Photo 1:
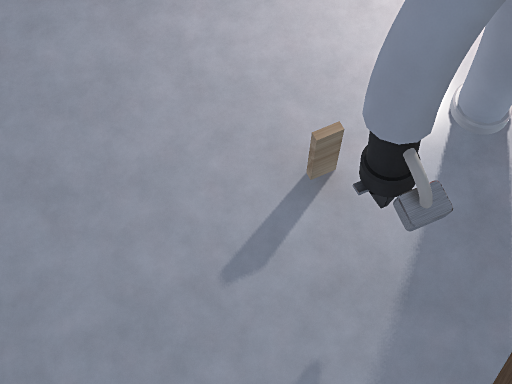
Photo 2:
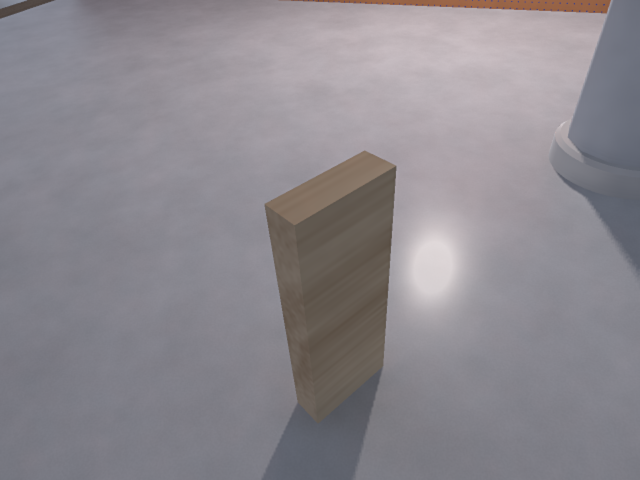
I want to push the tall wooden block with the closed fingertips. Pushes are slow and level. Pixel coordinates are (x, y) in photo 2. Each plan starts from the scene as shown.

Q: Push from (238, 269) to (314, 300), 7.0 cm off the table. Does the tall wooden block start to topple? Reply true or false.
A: true

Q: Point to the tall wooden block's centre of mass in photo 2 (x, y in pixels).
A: (338, 304)

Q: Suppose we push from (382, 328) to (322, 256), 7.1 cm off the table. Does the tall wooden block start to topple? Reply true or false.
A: true
